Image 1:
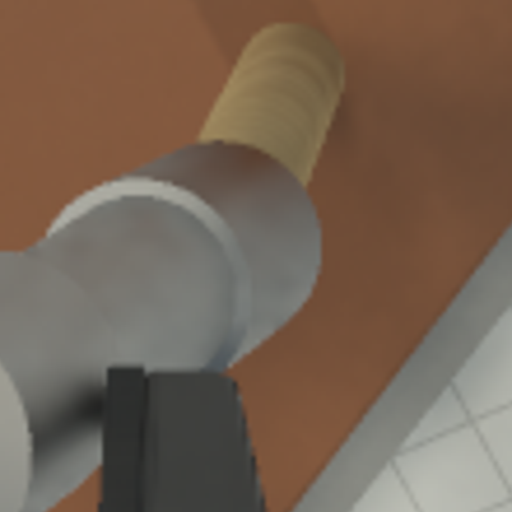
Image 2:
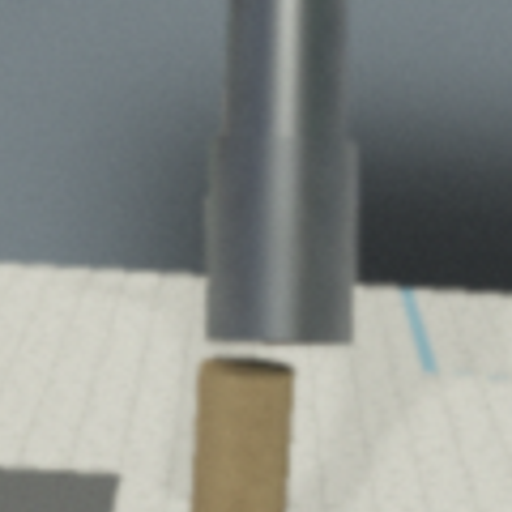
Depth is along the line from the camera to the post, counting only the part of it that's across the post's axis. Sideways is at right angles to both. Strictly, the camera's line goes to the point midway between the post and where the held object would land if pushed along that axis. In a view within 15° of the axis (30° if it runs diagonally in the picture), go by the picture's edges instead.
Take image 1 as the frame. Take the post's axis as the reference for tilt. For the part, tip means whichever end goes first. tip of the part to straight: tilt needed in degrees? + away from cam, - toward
-5.8°
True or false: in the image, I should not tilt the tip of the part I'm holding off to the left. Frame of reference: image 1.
False
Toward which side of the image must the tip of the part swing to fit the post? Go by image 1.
Left
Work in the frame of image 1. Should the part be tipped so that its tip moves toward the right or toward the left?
Its tip should move toward the left.
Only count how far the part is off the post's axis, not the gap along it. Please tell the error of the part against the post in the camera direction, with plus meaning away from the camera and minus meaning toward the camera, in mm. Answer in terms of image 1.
-3.8 mm
